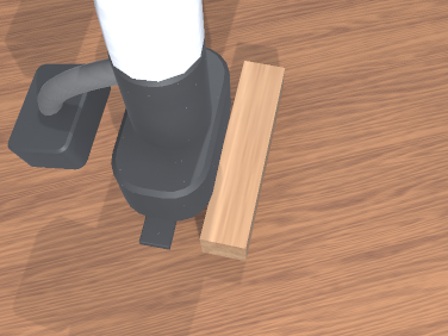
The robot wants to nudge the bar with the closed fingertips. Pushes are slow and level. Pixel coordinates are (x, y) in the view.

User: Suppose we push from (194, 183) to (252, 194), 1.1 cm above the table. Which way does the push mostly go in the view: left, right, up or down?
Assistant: right

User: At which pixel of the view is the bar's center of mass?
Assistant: (245, 157)

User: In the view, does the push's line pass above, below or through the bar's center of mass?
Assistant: Below it

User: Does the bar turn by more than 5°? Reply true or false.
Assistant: true
